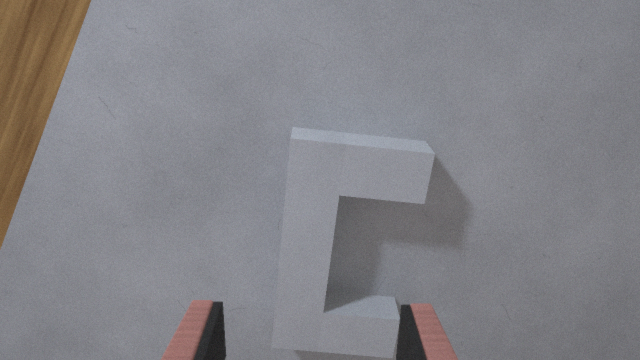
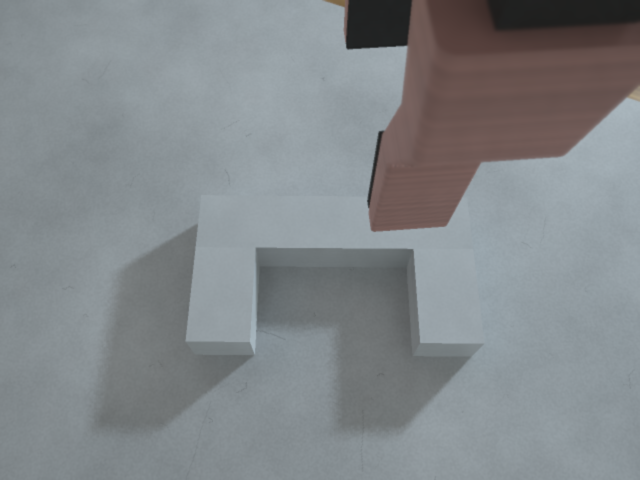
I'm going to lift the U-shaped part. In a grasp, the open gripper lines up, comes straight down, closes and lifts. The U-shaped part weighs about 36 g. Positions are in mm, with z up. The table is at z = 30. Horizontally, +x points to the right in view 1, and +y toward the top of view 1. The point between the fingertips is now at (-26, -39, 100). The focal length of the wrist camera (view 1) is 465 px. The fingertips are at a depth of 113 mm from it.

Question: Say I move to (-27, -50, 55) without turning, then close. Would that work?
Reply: No

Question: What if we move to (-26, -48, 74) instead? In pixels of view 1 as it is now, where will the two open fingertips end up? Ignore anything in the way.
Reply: (244, 296) and (383, 298)

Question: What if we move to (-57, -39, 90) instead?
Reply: (113, 303) and (274, 306)
